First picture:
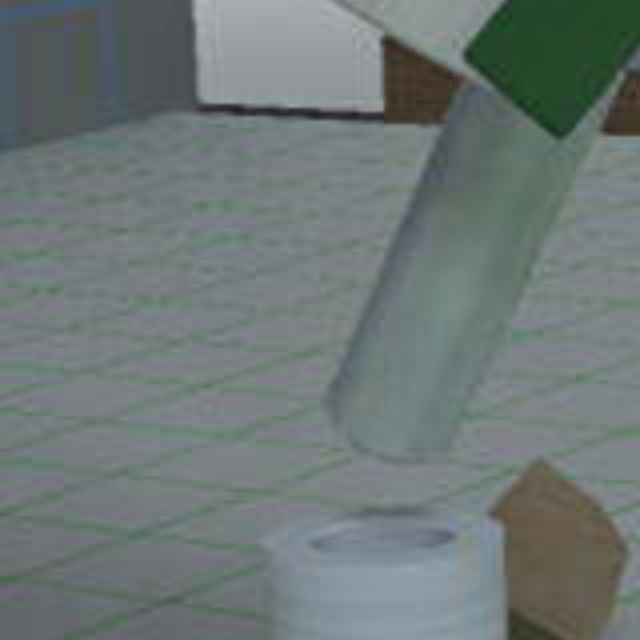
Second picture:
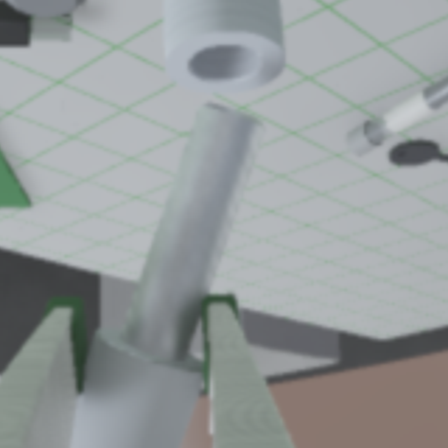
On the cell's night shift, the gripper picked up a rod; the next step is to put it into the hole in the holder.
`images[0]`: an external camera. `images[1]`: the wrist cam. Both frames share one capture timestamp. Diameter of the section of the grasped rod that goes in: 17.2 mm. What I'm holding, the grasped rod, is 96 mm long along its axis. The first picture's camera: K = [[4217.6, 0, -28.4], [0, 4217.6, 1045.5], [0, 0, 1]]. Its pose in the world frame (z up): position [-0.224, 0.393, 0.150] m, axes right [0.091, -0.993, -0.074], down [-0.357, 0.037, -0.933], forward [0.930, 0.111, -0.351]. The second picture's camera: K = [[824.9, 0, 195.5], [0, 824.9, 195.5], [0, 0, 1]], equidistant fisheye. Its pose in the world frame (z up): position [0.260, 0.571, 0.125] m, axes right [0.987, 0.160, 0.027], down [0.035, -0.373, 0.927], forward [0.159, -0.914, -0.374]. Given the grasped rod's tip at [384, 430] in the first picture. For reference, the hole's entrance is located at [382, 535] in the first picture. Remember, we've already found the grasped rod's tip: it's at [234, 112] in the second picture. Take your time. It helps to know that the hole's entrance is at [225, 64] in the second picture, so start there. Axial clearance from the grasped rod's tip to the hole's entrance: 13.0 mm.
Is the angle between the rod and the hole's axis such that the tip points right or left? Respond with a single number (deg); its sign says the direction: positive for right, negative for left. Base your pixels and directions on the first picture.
-23
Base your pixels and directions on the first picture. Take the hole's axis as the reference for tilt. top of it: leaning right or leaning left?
right
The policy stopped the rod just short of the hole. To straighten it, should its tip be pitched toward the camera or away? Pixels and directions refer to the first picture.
Its tip should be pitched toward the camera.
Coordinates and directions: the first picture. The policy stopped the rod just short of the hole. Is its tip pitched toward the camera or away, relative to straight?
Its tip is pitched away from the camera.
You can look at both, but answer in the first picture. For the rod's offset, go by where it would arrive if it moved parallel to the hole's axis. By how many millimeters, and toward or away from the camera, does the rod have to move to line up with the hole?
1.7 mm toward the camera.
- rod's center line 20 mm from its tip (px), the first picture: [444, 297]
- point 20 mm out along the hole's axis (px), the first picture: [376, 378]
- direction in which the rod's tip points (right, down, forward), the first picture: [-0.30, 0.72, 0.62]
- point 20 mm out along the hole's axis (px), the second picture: [229, 136]
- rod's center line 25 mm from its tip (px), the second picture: [200, 209]
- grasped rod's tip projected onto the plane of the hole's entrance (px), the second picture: [231, 66]
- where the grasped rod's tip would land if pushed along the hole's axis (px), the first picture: [388, 532]
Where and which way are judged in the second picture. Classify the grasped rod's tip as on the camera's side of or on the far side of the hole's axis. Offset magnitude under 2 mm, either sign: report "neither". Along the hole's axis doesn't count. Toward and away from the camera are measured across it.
neither
